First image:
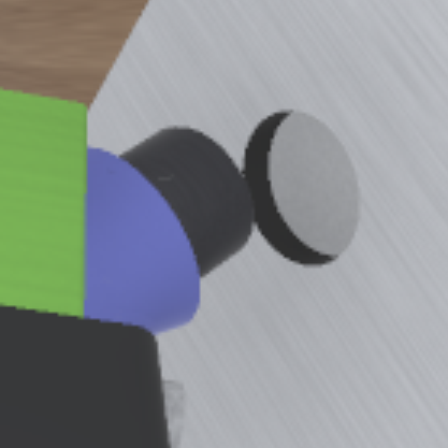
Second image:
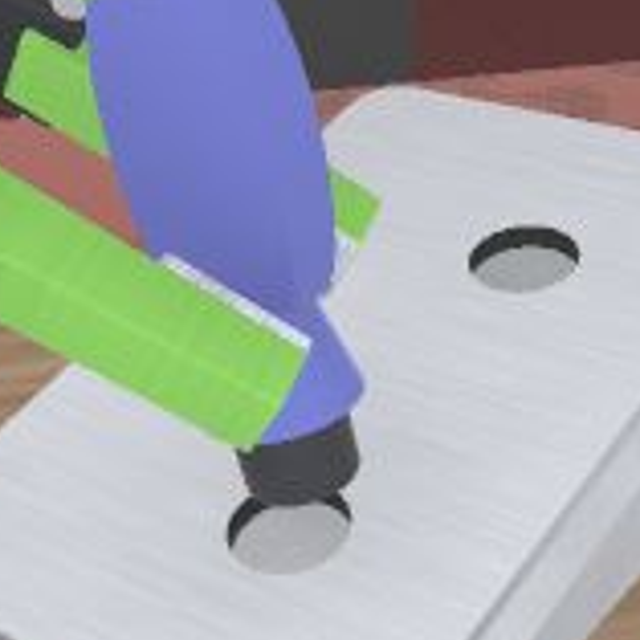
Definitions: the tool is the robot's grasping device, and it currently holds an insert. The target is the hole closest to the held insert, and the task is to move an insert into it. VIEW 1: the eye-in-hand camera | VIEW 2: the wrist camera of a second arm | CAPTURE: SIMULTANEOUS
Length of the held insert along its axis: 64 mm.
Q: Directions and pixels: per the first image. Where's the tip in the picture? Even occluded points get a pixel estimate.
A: (202, 188)
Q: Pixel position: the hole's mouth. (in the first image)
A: (297, 189)
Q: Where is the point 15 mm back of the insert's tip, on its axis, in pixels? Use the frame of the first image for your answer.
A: (102, 256)
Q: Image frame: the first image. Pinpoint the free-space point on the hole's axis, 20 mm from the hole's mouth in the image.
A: (160, 234)
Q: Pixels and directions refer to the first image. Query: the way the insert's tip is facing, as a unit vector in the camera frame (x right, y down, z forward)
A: [0.75, -0.51, 0.42]
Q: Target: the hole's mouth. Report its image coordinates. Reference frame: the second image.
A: (288, 526)
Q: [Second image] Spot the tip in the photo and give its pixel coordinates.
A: (304, 475)
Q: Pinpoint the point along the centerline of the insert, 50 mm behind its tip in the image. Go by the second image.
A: (202, 105)
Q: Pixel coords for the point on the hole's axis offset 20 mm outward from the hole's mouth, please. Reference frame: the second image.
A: (262, 422)
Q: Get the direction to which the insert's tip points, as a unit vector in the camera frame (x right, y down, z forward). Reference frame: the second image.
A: [0.25, 0.80, 0.55]
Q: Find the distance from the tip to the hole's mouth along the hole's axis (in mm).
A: 11 mm
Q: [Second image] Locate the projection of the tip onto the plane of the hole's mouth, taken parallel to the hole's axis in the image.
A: (316, 530)
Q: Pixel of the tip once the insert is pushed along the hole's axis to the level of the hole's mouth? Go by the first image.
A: (274, 167)
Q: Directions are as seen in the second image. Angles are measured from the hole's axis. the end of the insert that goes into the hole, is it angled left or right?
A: right
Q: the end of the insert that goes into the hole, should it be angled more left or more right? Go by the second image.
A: left
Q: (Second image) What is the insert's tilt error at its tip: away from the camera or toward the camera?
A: The tip is off by 14.1° toward the camera.
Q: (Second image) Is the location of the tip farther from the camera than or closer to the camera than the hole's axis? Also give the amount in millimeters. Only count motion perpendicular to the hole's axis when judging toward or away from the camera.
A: Closer, 2 mm
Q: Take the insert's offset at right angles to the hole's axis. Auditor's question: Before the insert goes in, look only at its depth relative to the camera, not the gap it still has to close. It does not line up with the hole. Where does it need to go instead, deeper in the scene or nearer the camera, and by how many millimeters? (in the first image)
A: Nearer the camera, 3 mm
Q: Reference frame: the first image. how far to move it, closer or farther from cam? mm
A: closer, 3 mm
